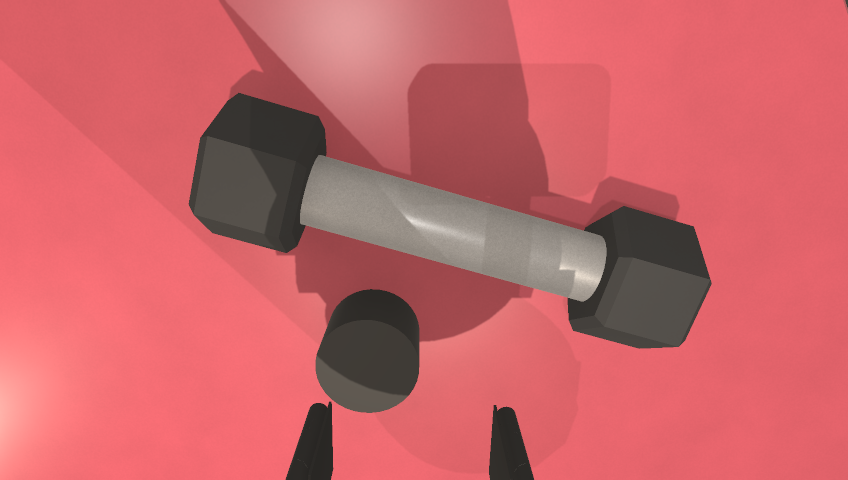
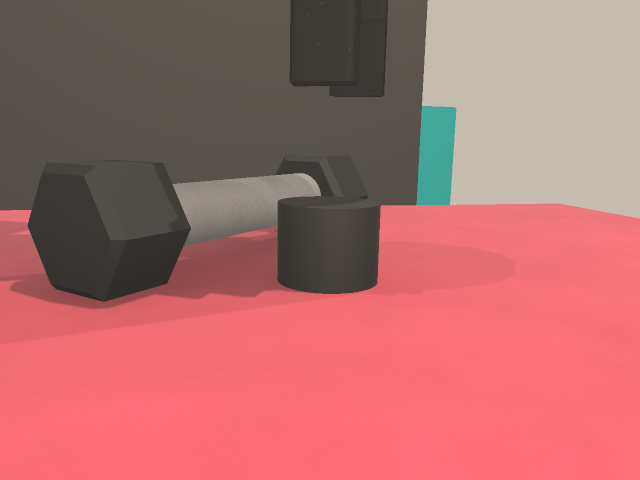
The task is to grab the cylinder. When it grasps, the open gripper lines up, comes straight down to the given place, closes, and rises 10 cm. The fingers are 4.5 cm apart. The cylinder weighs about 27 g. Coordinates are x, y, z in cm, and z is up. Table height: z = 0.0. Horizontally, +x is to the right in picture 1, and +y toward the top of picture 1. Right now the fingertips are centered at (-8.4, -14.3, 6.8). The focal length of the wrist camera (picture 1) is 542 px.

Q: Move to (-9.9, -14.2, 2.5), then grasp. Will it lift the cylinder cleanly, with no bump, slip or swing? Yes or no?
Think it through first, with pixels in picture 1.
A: Open fingertips: (309, 355) and (434, 358)
Their height above the table: 2.5 cm
Way in: clear.
The fingers overlap it by 0.4 cm from their tips.
Width at the pads: 3.6 cm
Once gripped, the pads press on it head-on.
Weight: about 27 g
Center of mass: (370, 348), 0.2 cm horizontally from the middle of where it's gripped
The pads can hold that.
Answer: Yes
